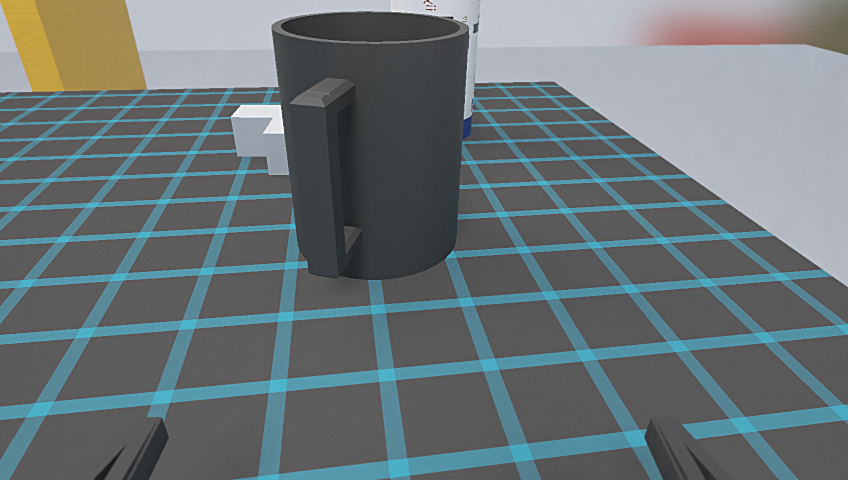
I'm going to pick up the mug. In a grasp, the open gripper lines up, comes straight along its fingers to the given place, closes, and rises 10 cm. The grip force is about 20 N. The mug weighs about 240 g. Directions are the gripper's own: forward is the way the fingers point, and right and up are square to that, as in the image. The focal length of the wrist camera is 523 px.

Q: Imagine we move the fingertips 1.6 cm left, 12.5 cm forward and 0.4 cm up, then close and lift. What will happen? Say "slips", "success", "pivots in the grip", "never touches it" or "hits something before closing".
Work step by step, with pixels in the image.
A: Open fingertips: (247, 171) and (495, 174)
Their height above the table: 4.6 cm
Way in: clear.
The fingers overlap it by 3.8 cm from their tips.
Width at the pads: 4.6 cm
Once gripped, the pads press on it head-on.
Weight: about 240 g
Center of mass: (371, 159)
The pads can hold that.
Answer: success
